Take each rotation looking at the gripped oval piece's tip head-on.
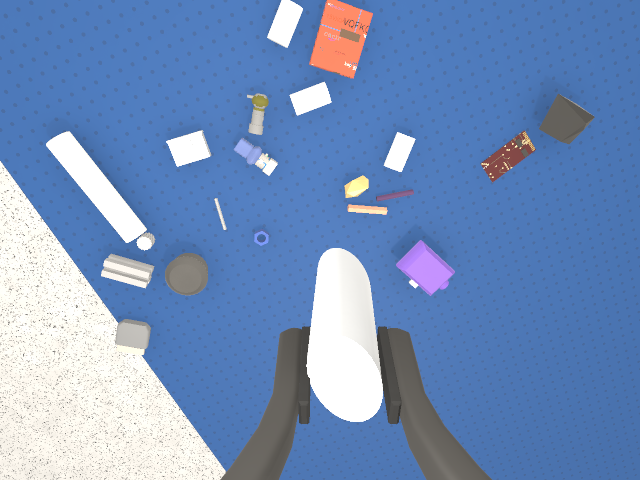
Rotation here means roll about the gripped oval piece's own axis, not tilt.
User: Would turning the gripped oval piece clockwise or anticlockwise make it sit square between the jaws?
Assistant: anticlockwise
